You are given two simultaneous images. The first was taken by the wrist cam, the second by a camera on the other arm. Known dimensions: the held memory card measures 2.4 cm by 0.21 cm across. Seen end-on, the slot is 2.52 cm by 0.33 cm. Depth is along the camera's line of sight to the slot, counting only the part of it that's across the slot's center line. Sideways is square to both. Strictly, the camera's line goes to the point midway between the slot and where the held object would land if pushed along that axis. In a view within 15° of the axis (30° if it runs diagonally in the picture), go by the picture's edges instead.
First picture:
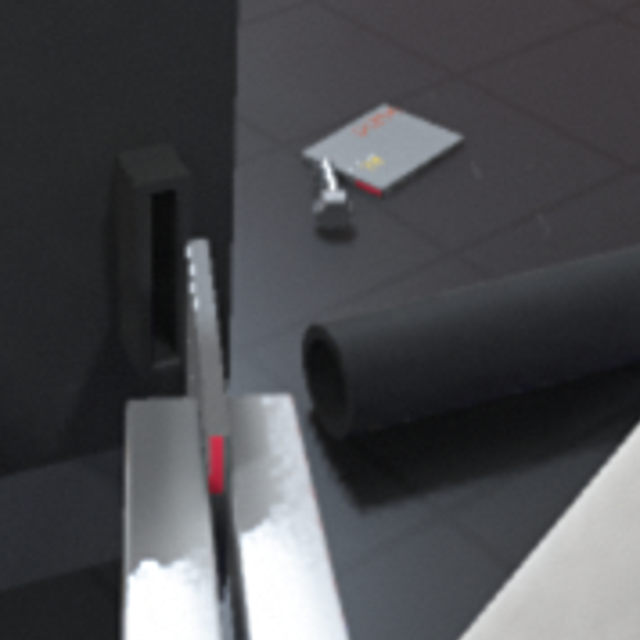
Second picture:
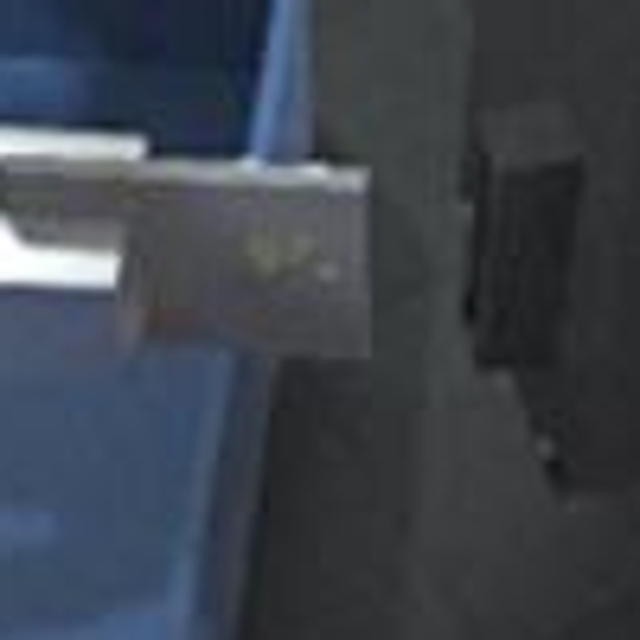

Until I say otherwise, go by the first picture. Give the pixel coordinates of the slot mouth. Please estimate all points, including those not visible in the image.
x=165, y=282
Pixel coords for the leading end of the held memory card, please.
x=196, y=324
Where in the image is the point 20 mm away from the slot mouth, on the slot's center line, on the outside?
x=228, y=380
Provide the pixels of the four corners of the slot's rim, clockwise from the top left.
x=151, y=196, x=178, y=190, x=178, y=360, x=154, y=365
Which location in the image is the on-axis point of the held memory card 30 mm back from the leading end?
x=215, y=509
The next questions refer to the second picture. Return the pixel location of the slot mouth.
x=477, y=252
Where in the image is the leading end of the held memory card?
x=370, y=270
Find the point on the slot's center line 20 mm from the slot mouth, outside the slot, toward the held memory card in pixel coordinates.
x=255, y=292
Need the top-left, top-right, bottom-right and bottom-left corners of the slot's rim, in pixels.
x=479, y=142, x=490, y=170, x=475, y=350, x=466, y=322
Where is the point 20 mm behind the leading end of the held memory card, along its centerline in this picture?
x=145, y=258
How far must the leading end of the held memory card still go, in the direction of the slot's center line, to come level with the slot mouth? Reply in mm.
9.8 mm
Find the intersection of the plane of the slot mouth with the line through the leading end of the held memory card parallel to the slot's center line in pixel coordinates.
x=478, y=250
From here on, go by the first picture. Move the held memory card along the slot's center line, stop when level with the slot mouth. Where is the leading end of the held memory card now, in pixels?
x=167, y=279
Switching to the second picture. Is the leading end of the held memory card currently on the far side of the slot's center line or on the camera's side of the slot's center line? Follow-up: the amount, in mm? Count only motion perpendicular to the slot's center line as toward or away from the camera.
camera's side, 0.4 mm
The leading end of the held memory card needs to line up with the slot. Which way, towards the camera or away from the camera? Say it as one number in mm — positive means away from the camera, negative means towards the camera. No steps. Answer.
0.4
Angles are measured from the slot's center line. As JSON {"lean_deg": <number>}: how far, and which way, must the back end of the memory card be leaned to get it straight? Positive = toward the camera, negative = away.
{"lean_deg": 12}
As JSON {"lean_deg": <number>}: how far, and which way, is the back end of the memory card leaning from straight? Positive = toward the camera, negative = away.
{"lean_deg": -12}
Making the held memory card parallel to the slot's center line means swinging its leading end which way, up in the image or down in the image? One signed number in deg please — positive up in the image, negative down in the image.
13
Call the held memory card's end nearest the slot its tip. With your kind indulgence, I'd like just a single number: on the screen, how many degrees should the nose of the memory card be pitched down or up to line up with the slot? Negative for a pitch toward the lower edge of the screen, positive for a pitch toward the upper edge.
+13°
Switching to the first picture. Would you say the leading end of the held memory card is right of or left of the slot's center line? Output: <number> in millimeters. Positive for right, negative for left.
0.3
